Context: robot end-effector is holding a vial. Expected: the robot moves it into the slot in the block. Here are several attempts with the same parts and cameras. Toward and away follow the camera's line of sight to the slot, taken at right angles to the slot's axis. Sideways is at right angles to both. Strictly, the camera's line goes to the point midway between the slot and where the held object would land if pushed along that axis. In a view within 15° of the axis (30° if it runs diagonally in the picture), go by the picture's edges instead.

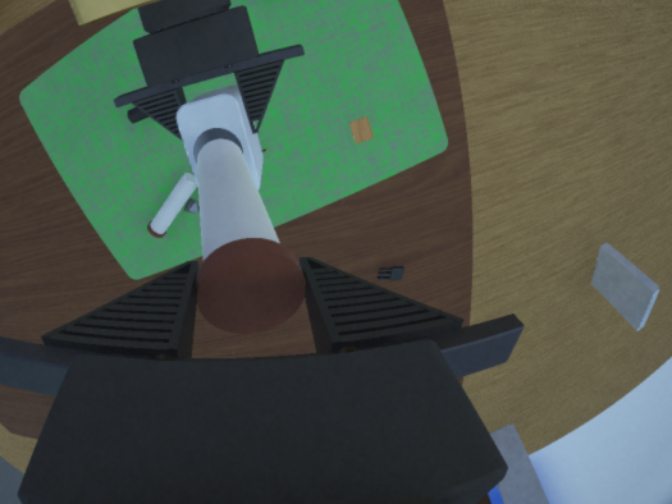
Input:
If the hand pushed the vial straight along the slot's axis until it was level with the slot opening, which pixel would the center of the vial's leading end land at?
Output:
[223, 154]

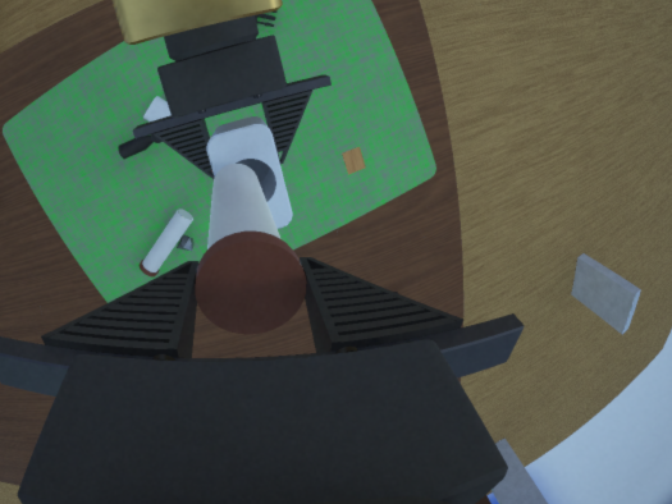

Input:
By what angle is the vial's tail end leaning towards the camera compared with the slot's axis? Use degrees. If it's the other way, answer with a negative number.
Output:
0

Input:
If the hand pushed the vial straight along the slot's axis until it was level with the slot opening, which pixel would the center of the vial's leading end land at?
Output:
[235, 184]

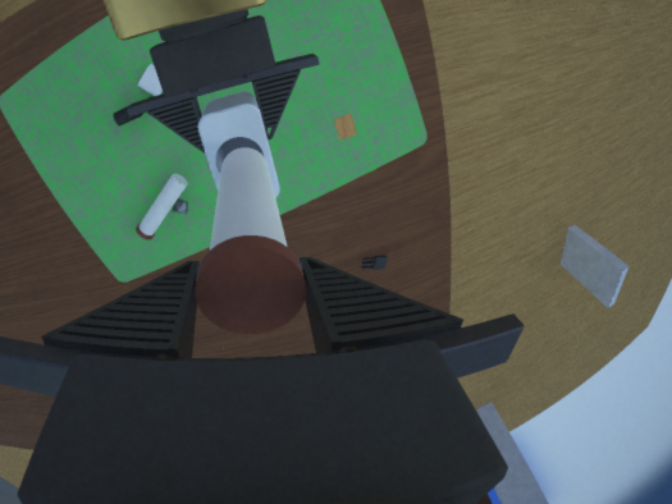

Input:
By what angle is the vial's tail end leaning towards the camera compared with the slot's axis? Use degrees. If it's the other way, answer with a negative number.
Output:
2

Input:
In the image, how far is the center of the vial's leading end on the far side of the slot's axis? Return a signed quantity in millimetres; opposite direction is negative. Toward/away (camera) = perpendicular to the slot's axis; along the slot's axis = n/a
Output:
-0.2

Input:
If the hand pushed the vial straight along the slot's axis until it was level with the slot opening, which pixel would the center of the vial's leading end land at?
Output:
[244, 160]

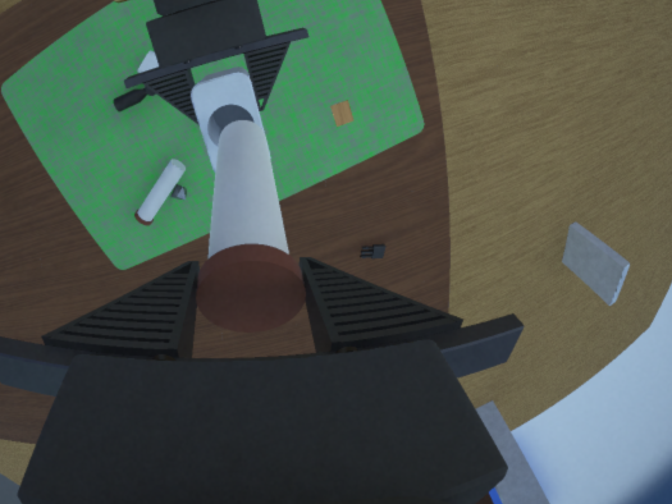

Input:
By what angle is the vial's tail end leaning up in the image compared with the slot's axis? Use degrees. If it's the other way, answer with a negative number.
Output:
-8

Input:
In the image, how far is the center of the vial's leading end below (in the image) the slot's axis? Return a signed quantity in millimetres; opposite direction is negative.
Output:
0.9

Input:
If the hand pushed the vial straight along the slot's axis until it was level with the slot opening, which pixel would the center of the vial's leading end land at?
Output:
[242, 129]

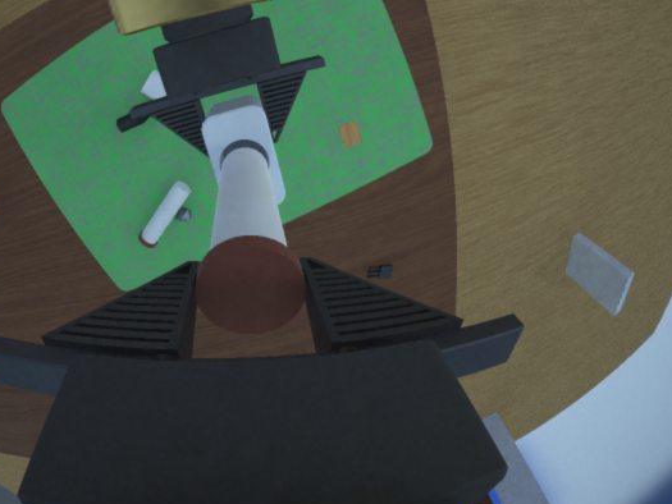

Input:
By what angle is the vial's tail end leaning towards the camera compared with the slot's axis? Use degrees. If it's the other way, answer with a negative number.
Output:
0

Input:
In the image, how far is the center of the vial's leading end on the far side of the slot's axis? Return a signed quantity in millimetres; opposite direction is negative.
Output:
0.0

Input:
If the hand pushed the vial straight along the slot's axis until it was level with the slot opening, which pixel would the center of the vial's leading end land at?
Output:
[244, 163]
